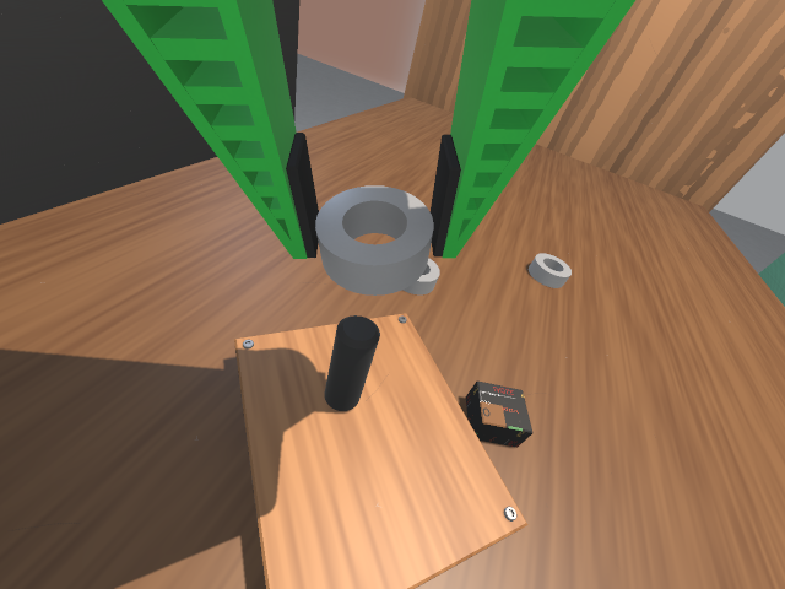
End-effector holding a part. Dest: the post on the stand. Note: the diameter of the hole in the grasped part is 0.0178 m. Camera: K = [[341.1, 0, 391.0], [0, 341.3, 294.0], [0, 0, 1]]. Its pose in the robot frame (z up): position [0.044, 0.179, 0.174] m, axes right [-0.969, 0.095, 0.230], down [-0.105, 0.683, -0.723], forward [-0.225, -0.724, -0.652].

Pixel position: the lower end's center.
(375, 253)
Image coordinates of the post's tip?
(359, 327)
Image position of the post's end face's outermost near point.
(356, 340)
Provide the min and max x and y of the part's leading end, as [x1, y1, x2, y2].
[322, 218, 428, 295]
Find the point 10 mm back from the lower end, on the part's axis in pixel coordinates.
(375, 228)
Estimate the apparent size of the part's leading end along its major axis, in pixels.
106 px
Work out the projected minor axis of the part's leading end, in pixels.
77 px
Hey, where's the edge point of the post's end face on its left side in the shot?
(343, 324)
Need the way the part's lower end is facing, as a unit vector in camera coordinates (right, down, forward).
[-0.03, 0.60, 0.80]
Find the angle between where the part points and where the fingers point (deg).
0 deg
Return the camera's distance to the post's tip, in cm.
12.0 cm
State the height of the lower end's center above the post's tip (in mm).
28.7 mm
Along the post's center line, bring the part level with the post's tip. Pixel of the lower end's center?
(359, 317)
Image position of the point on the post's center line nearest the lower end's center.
(376, 263)
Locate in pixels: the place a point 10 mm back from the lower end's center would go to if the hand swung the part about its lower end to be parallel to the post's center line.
(382, 225)
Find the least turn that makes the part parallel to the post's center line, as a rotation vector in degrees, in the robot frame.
[10, -12, 0]
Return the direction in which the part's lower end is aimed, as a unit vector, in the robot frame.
[-0.21, -0.17, -0.96]
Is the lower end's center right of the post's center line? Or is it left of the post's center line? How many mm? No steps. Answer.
left, 0.9 mm
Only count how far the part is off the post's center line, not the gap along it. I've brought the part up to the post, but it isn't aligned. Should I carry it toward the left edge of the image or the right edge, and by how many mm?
The right edge, 0.9 mm
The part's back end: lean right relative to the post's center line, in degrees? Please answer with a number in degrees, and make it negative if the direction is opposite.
-10
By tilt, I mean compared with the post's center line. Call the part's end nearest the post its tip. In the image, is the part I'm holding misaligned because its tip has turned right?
Yes
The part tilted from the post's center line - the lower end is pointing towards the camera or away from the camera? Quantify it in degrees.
away, 12 deg
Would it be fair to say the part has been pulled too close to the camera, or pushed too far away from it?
pushed
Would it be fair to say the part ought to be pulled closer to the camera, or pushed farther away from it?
pulled
